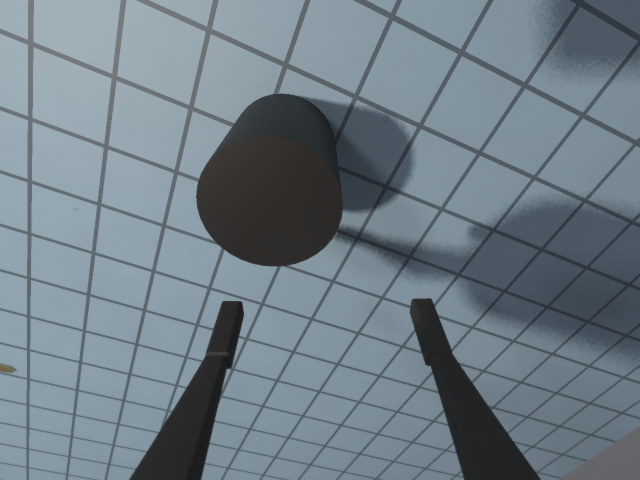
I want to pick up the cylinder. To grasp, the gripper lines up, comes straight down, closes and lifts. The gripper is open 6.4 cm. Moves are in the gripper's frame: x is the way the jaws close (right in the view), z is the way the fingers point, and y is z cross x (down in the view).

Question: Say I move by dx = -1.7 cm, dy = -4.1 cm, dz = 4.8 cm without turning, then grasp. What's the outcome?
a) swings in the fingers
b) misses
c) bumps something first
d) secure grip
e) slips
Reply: d

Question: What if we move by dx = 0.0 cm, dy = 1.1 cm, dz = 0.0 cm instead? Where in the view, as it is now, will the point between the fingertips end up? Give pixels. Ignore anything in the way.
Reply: (326, 328)

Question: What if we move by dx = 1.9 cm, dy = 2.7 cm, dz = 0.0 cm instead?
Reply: (371, 354)
